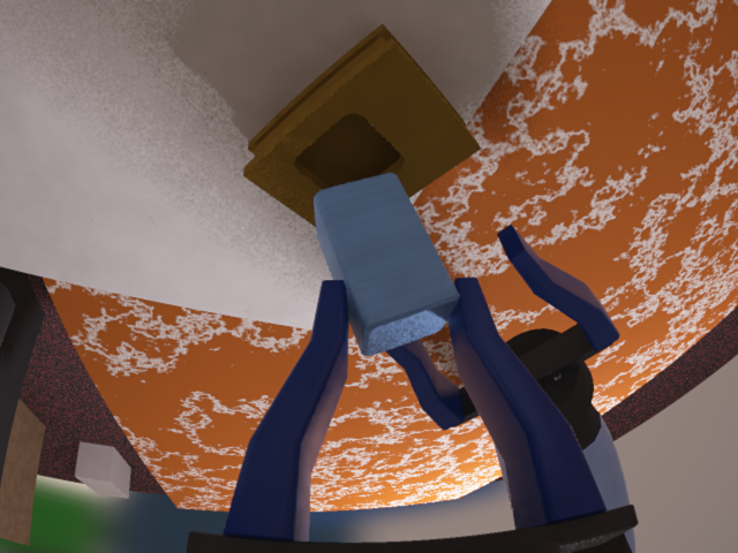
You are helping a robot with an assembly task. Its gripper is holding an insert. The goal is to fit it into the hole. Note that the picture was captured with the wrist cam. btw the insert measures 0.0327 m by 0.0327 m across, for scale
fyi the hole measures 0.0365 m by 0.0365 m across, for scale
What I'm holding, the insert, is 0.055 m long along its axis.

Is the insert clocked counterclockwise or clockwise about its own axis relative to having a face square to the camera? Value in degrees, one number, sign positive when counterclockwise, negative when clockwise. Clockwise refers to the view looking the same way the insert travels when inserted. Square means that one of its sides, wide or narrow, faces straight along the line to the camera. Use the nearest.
-16

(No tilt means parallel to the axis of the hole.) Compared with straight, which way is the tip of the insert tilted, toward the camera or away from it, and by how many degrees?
Toward the camera, 15°

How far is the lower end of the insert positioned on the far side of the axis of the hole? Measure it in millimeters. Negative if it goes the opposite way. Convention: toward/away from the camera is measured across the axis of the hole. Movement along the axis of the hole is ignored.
5.1

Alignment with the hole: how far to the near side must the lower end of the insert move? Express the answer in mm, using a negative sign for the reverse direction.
5.1

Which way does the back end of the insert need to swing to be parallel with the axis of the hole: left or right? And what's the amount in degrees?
left, 12 deg

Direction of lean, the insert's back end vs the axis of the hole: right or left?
right
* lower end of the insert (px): [354, 205]
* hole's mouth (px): [350, 163]
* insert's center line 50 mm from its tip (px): [404, 318]
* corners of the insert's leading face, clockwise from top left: [315, 191], [393, 171], [386, 218], [319, 237]
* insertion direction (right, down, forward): [-0.13, -0.75, 0.65]
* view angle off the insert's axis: 56 deg
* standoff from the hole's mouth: 22.4 mm
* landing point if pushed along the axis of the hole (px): [348, 173]
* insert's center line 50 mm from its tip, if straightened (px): [371, 308]
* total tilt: 19 deg
